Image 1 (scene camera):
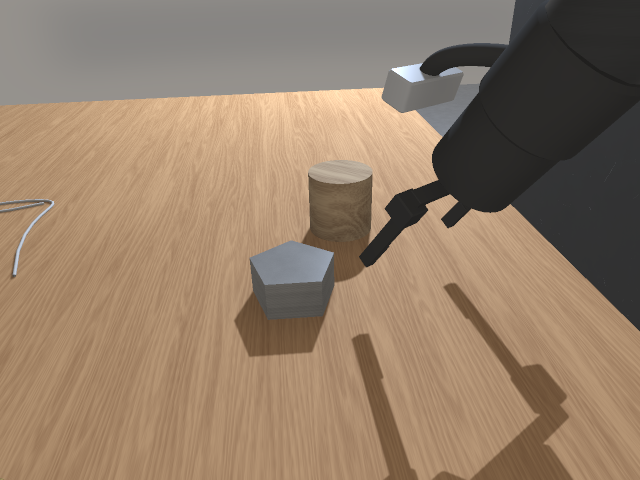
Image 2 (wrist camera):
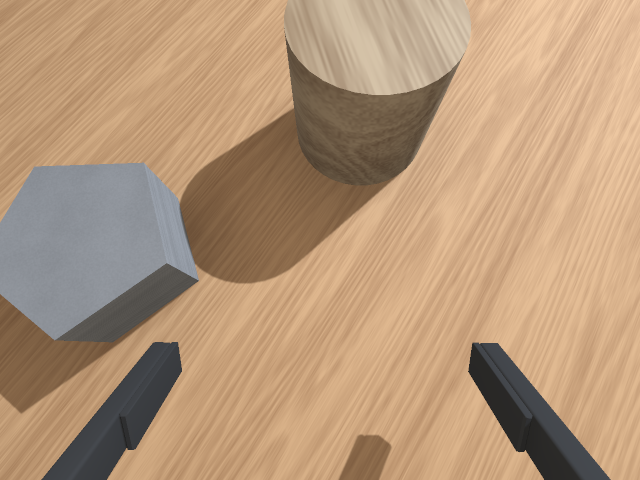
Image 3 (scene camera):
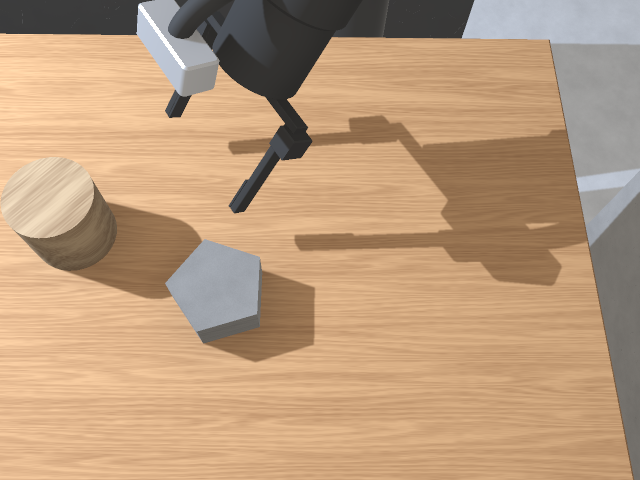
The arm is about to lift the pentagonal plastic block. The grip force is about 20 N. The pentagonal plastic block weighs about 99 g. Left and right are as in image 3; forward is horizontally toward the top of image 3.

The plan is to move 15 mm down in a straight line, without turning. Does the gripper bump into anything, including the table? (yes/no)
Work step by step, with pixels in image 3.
Path of the gripper's tip: (203, 160) to (206, 170)
Height above the table: 38 mm to 22 mm
Nothing is in the way.
Answer: no
